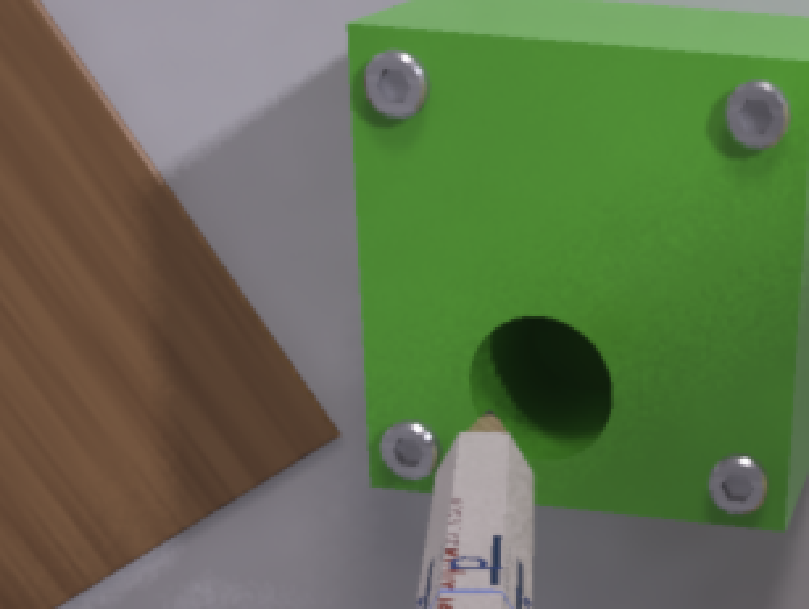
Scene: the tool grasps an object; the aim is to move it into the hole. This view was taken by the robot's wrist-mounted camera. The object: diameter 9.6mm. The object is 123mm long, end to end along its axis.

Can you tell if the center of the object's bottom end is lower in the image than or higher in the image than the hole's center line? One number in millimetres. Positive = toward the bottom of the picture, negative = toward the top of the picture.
0
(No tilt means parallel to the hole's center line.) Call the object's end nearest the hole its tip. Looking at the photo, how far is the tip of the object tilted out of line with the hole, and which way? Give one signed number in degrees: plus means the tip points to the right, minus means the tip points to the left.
-14.7°
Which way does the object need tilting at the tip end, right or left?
Right
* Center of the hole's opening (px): (540,389)
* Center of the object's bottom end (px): (489,414)
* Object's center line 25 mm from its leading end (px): (483,490)
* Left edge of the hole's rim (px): (469,386)
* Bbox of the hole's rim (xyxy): [469, 315, 612, 460]
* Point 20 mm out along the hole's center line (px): (492,445)
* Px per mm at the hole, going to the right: 8.6
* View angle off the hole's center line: 22.6°
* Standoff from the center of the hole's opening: 9 mm
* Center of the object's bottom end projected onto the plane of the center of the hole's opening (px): (512,389)
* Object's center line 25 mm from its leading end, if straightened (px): (418,491)
